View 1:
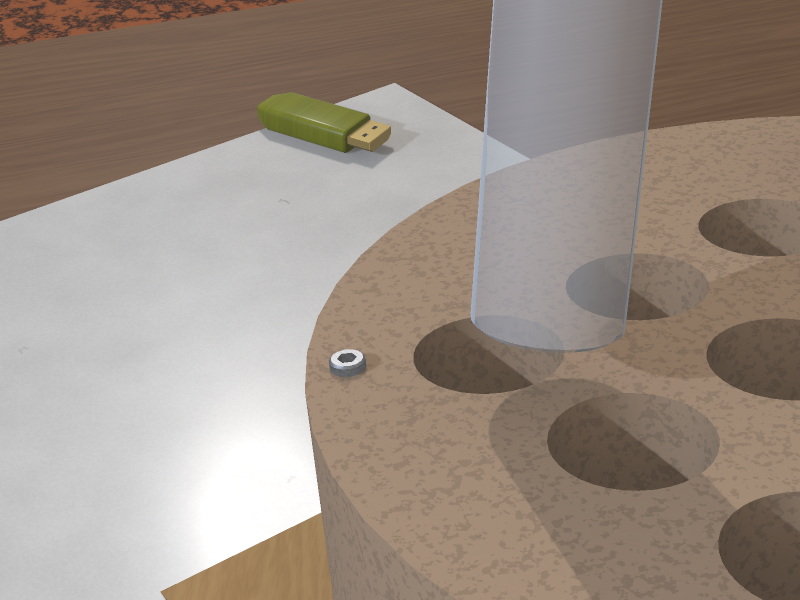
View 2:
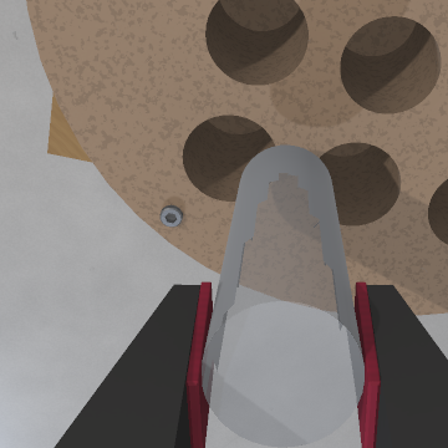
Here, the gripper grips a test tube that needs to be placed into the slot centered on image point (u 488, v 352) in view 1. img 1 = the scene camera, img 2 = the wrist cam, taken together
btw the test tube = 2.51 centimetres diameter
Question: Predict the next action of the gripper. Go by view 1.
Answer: Swing the test tube's tail end 7° left and 9° to the near side, pivoting on its tip. Move the test tube 10.0 mm left and 12.3 mm to the far side. Then slide it straight in.
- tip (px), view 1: (546, 326)
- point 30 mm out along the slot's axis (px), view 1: (479, 197)
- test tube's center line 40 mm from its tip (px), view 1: (569, 82)
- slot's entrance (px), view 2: (230, 159)
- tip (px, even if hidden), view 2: (286, 190)
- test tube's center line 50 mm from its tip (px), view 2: (285, 253)
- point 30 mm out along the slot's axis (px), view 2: (223, 211)
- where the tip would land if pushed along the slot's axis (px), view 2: (285, 170)
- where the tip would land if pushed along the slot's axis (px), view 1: (549, 388)
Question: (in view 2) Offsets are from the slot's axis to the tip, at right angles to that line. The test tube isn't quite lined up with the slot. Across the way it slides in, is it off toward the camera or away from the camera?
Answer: away
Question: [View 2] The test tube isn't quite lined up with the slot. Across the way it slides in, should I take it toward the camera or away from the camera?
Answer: toward
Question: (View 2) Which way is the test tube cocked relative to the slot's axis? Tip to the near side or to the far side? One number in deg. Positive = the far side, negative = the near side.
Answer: 12
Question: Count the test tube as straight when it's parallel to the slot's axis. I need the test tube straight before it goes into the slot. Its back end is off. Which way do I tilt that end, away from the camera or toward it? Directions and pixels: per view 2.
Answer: Away from the camera.
